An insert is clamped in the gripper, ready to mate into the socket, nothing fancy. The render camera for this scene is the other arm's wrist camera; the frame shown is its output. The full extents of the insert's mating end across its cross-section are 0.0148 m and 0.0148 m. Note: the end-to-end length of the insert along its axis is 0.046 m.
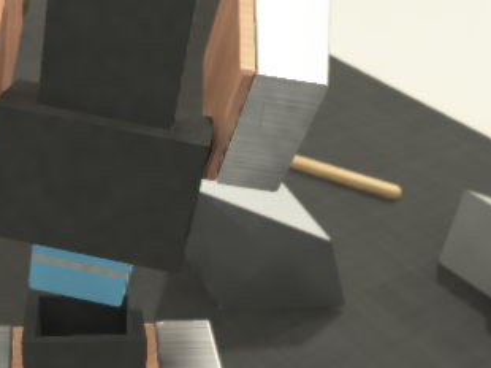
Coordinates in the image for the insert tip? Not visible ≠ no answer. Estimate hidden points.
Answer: (83, 277)
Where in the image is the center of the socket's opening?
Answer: (83, 314)
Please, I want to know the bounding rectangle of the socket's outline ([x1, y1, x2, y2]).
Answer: [34, 293, 133, 336]
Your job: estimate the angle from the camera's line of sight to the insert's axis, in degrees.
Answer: 63
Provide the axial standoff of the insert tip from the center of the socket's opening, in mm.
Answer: 7.2
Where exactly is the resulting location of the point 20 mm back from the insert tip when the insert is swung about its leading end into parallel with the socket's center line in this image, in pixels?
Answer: (79, 154)
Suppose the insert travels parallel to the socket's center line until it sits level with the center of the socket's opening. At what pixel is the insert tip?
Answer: (84, 317)
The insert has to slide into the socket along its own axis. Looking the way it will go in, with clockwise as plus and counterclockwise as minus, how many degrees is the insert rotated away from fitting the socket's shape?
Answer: +11°
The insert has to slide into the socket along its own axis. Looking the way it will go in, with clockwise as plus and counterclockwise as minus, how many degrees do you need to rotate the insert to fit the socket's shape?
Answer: -11°
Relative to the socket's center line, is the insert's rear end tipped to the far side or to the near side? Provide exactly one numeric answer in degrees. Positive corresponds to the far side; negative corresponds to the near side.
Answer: -5
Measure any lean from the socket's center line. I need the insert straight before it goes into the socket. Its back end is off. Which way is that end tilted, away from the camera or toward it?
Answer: Toward the camera.
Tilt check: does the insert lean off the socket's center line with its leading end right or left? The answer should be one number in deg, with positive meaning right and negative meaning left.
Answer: -9
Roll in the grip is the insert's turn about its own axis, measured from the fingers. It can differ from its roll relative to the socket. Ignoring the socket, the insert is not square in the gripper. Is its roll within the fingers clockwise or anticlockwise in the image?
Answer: Clockwise
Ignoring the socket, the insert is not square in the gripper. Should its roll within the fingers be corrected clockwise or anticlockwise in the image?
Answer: Anticlockwise
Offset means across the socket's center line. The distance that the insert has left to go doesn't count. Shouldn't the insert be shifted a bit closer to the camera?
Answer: No
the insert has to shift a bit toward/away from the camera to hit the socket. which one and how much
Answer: away, 1.3 mm
